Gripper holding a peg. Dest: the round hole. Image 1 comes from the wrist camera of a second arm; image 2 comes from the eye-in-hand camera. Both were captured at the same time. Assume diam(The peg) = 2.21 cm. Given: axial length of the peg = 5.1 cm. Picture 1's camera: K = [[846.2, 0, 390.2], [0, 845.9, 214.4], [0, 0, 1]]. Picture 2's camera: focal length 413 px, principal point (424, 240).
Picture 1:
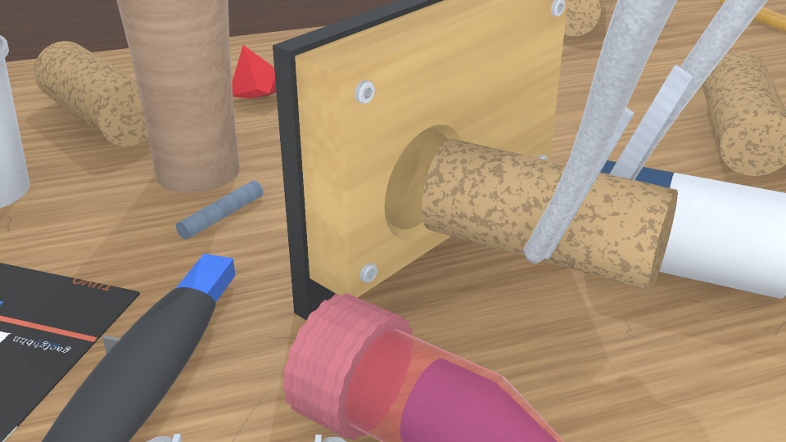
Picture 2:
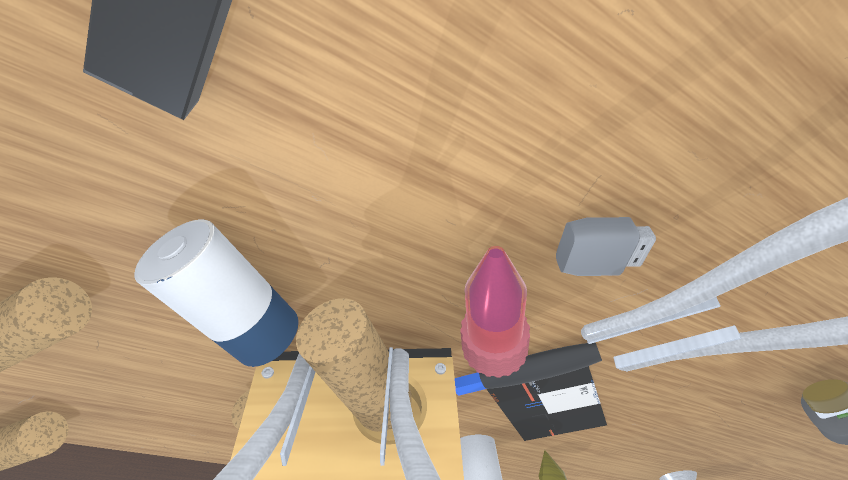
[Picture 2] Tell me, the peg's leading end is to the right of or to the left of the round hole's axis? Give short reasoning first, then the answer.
Leading end at (383, 401), round hole at (389, 405)
Gap along the axis ≈ 3.0 mm
Pushed straight in, it lands at (384, 405)
Its miss has a component of 5.8 px to the left
Scale that way ≈ 2.62 px/mm
Offset = 5.8 / 2.62 = 2.2 mm
=> left
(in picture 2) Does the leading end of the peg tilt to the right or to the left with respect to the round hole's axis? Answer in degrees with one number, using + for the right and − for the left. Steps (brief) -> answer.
Leading end at (383, 401)
50 mm back along its center line: (332, 330)
If it were straight, that would be at (375, 327)
The difference has a component of 44.1 px to the left
At about 3.42 px/mm, that's 44.1 / 3.42 = 12.9 mm
Its back end leans asin(12.9 / 50) = 15° that way, so its leading end points to the right
=> +15
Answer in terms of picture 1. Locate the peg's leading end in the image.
(442, 184)
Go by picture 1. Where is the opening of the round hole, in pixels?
(426, 183)
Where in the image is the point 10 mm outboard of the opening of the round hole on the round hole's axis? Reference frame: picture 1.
(459, 198)
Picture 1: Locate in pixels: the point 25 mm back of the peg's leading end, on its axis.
(544, 210)
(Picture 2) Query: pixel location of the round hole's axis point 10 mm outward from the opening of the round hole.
(388, 393)
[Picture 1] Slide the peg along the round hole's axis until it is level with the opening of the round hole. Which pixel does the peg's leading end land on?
(432, 180)
